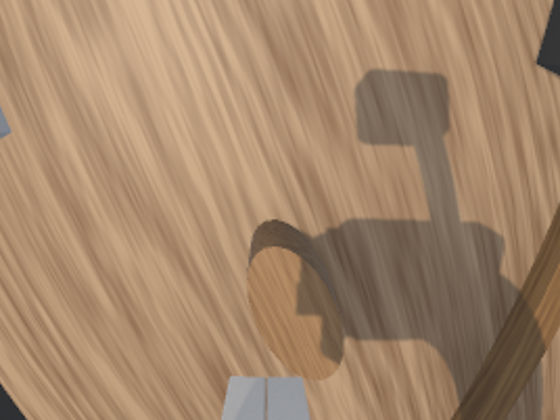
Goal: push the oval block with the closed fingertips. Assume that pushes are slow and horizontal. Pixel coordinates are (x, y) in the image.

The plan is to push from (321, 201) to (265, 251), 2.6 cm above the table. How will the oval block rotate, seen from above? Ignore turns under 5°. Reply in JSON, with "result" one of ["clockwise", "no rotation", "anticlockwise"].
{"result": "anticlockwise"}
